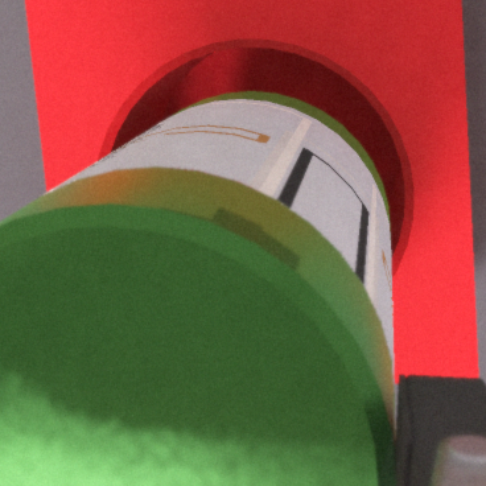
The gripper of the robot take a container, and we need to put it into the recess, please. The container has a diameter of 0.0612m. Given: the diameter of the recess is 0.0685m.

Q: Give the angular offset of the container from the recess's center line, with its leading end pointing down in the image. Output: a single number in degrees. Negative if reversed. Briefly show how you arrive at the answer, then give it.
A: Leading end at [254, 225]
50 mm back along its center line: [220, 288]
If it were straight, that would be at [223, 288]
The difference has a component of 0.3 px down in the image
At about 5.41 px/mm, that's 0.3 / 5.41 = 0.1 mm
Its back end leans asin(0.1 / 50) = 0° that way
Answer: 0

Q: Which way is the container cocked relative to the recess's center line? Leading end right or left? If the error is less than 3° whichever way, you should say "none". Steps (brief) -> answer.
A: Leading end at [254, 225]
50 mm back along its center line: [220, 288]
If it were straight, that would be at [223, 288]
The difference has a component of 3.6 px left
At about 5.57 px/mm, that's 3.6 / 5.57 = 0.6 mm
Its back end leans asin(0.6 / 50) = 1° that way, so its leading end points right
Answer: none

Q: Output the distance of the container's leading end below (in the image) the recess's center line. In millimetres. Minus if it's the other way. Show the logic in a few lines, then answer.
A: Leading end at [254, 225], recess at [253, 200]
Gap along the axis ≈ 1.4 mm
Pushed straight in, it lands at [254, 224]
Its miss has a component of 24.0 px down in the image
Scale that way ≈ 4.33 px/mm
Offset = 24.0 / 4.33 = 5.5 mm
Answer: +5.5
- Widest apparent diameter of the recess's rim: 303 px
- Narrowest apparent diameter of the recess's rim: 294 px
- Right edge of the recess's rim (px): [405, 201]
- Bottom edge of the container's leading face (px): [255, 347]
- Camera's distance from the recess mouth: 24.0 cm
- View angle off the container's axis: 15°
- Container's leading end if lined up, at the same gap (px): [252, 201]
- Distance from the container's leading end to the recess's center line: 5.6 mm
